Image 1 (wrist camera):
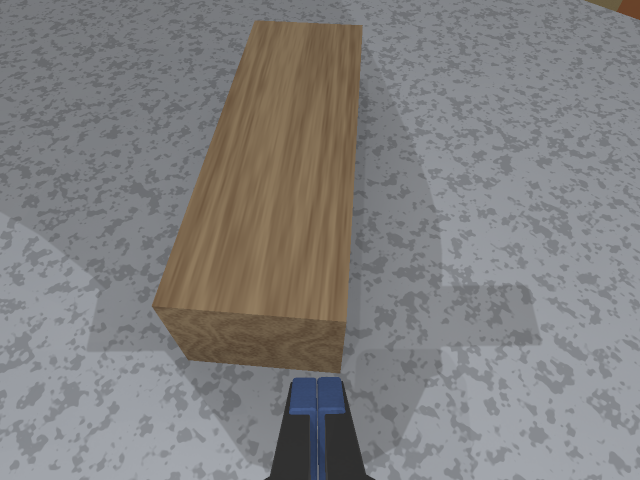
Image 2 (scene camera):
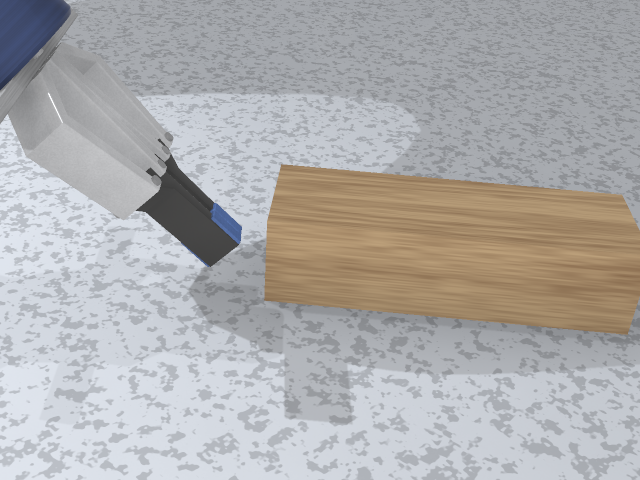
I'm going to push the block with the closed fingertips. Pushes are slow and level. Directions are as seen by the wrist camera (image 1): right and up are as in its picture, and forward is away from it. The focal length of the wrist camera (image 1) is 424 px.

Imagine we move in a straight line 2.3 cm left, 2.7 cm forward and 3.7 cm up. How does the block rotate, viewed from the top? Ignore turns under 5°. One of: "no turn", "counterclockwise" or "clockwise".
clockwise

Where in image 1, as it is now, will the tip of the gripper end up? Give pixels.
(255, 279)

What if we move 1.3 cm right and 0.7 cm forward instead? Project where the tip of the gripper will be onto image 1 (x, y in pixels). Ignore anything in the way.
(359, 400)
